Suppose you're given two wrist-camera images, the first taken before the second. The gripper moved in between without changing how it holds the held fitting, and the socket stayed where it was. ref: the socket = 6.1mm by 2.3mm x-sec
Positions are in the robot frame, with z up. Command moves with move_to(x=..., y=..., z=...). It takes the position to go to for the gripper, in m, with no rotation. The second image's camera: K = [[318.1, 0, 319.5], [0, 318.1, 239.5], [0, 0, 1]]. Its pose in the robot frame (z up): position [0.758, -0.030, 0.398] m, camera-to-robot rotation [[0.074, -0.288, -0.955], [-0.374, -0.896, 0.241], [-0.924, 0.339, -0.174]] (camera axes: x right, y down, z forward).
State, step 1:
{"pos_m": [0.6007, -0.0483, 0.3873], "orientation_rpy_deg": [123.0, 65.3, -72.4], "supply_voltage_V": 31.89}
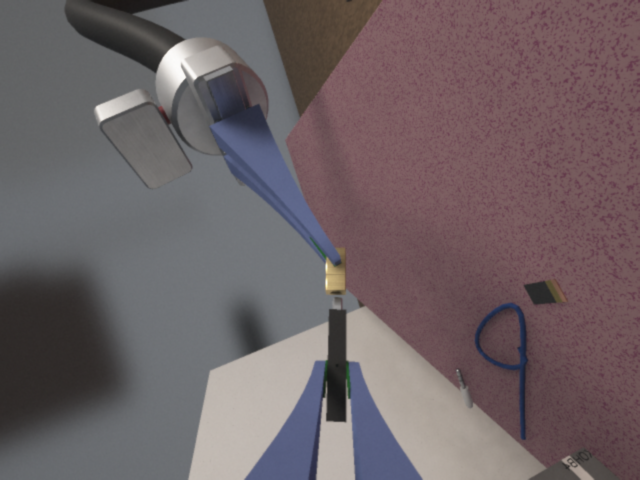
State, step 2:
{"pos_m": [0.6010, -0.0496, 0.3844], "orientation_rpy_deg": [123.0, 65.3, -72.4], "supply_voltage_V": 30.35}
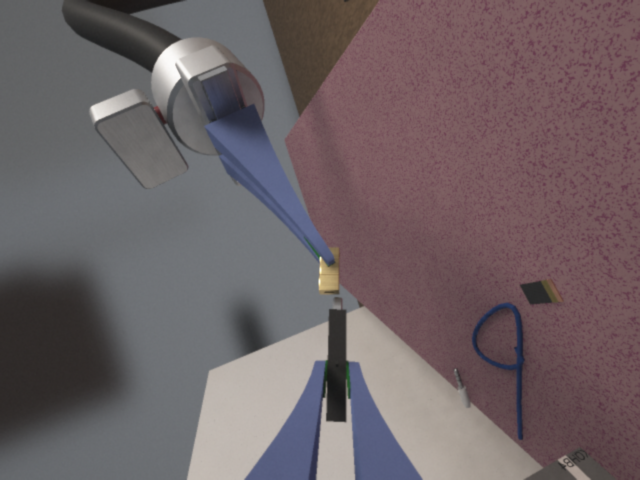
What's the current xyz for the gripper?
[0.6010, -0.0496, 0.3844]
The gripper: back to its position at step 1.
move_to(x=0.6007, y=-0.0483, z=0.3873)
